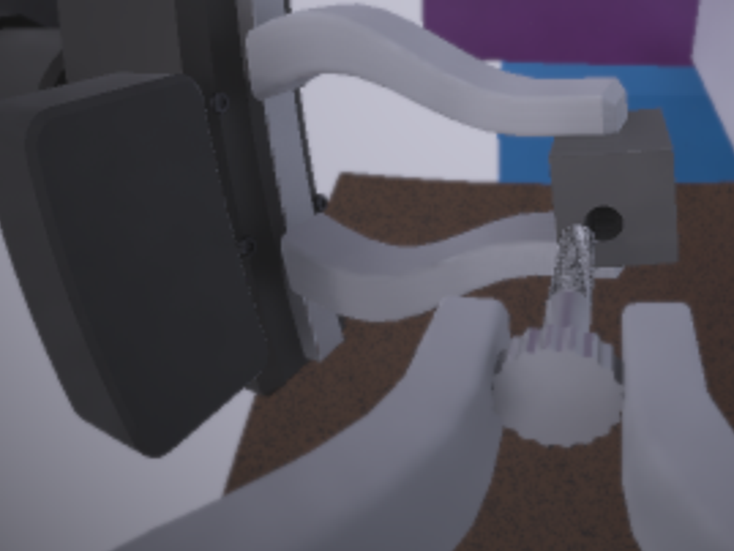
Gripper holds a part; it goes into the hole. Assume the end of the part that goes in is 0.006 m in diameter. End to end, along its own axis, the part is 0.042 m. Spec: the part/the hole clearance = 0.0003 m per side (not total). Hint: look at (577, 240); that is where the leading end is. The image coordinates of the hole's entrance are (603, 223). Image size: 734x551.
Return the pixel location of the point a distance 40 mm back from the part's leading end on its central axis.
(558, 388)

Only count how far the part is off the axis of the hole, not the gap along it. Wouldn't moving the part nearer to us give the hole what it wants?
Yes

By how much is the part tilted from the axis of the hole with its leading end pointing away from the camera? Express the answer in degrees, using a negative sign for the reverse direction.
1

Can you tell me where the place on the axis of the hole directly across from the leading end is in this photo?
(603, 230)

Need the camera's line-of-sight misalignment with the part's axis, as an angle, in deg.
25°

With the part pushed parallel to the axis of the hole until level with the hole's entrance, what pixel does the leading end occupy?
(578, 232)

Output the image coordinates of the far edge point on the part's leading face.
(576, 255)
